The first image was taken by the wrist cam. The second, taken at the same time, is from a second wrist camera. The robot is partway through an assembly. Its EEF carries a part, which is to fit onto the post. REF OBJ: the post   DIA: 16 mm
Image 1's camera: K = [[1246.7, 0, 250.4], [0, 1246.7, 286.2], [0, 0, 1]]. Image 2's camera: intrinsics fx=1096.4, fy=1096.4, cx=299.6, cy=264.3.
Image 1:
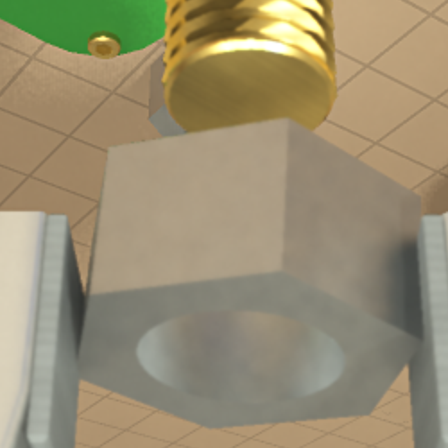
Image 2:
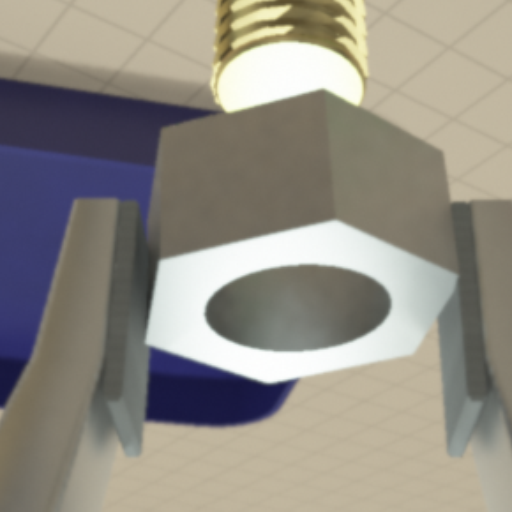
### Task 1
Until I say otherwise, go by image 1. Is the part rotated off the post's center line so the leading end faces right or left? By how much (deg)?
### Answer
Right, 3°
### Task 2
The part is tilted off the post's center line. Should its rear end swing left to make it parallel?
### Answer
No
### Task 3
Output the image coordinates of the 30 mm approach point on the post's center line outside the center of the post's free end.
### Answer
(250, 407)
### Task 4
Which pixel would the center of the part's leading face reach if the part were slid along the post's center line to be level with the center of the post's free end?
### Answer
(249, 106)
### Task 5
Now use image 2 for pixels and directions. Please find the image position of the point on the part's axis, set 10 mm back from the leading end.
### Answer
(295, 276)
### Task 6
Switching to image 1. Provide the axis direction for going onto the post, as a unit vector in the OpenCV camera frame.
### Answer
[0.00, -0.87, 0.50]
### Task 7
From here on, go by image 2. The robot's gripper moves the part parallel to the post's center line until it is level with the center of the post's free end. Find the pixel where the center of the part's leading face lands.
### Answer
(290, 86)
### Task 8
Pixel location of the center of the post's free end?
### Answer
(290, 91)
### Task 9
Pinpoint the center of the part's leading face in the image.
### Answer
(290, 185)
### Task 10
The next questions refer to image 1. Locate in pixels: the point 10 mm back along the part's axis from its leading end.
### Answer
(243, 320)
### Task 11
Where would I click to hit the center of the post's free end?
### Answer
(249, 101)
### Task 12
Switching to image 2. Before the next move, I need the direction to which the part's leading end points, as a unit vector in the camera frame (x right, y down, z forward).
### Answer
[-0.06, -0.86, 0.51]
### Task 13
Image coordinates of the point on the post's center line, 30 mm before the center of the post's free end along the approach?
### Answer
(289, 363)
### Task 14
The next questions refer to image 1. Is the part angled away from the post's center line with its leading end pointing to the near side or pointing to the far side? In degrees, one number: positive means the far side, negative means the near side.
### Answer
-1
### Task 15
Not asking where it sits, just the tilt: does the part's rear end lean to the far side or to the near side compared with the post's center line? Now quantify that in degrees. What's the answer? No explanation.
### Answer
Far side, 1°
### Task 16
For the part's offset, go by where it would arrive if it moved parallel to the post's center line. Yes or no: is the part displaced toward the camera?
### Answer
No
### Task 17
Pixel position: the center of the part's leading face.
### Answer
(249, 216)
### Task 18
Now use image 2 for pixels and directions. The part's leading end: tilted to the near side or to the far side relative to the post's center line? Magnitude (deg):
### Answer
Far side, 1°
